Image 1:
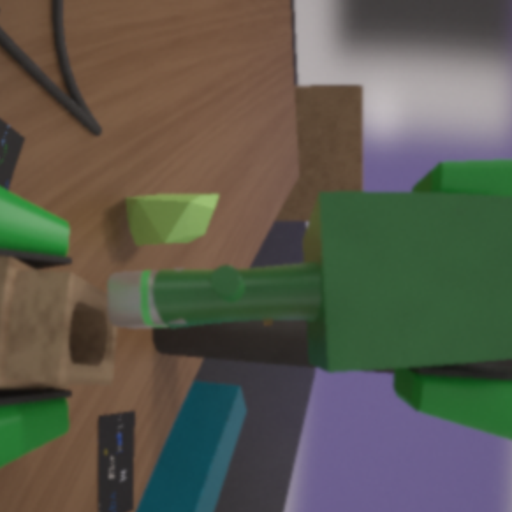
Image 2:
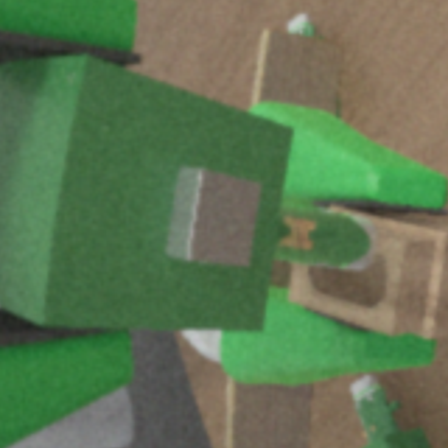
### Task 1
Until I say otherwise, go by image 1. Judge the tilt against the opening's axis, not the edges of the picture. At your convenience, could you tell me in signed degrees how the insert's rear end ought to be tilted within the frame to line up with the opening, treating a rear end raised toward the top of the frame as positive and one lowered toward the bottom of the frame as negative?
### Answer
-7°
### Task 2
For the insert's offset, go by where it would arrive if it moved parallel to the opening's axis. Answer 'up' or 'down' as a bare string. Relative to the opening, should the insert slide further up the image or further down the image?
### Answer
down
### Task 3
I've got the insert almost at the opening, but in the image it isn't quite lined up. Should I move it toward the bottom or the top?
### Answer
bottom
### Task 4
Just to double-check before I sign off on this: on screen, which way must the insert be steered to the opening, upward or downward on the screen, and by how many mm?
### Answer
Downward, 5.6 mm
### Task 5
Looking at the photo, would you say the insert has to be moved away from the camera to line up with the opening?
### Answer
No
